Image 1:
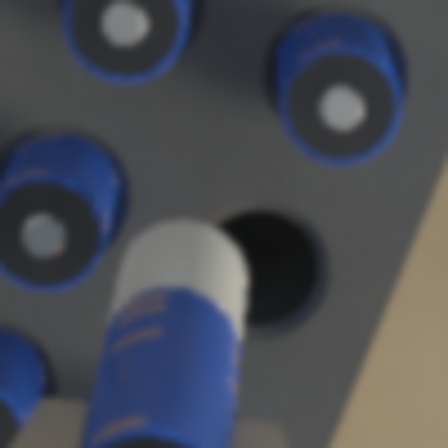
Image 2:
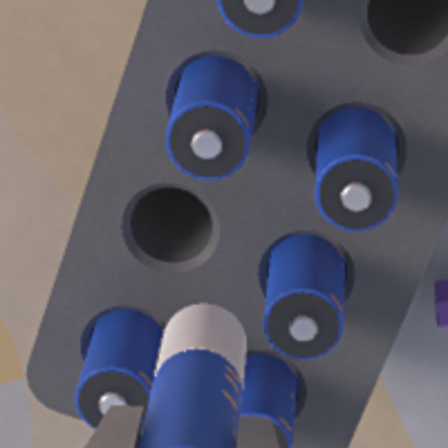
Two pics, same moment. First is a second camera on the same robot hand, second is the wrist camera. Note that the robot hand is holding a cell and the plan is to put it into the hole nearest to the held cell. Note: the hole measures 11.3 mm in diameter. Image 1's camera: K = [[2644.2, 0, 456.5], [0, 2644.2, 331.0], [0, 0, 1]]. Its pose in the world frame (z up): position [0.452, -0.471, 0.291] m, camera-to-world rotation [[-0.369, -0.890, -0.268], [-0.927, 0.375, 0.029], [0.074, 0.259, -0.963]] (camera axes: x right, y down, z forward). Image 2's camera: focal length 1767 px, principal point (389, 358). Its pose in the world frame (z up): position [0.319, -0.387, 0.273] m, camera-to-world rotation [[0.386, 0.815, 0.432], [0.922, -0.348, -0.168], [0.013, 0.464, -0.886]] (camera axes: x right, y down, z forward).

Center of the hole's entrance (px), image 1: (258, 271)
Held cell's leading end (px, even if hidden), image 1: (183, 278)
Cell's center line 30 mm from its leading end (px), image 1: (161, 418)
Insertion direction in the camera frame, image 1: [-0.07, -0.26, 0.96]
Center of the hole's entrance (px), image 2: (170, 228)
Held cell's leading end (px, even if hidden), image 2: (205, 341)
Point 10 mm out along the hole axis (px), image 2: (163, 258)
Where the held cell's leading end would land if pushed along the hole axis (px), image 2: (218, 263)
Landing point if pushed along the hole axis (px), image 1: (189, 216)

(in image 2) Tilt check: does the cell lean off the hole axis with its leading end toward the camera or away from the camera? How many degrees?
Away, 6.5°

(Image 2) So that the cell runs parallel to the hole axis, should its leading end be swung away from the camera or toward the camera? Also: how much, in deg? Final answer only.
Toward, 6.5°

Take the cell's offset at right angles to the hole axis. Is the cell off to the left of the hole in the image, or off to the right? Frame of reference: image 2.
It's off to the right.

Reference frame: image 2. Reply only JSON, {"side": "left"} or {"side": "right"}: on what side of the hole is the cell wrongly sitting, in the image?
{"side": "right"}

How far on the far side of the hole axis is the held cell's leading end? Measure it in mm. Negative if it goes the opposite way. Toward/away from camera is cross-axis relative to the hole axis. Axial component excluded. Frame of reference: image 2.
3.6

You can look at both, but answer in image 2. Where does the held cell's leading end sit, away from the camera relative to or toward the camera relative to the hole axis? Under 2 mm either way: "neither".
Away
